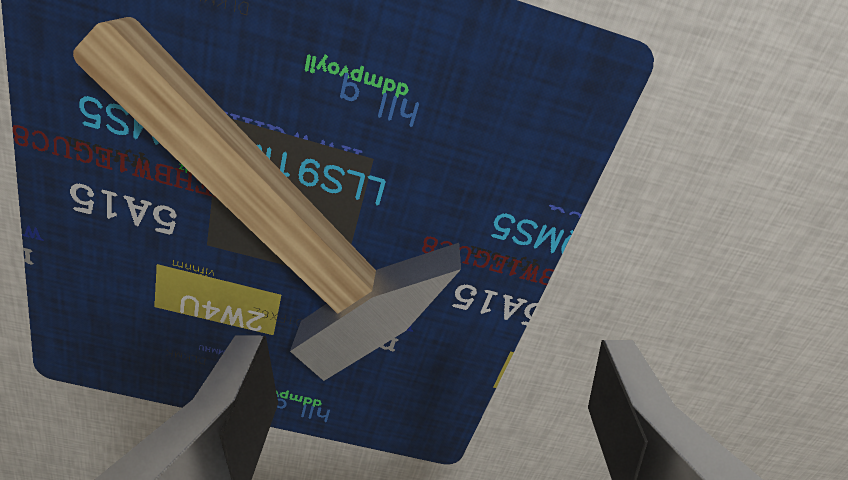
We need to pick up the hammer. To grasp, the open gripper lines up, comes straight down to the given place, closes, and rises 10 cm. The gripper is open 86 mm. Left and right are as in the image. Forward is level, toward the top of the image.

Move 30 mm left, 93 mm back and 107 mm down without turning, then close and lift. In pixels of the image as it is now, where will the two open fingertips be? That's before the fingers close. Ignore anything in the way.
[296, 360] and [456, 362]

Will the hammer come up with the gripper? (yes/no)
no
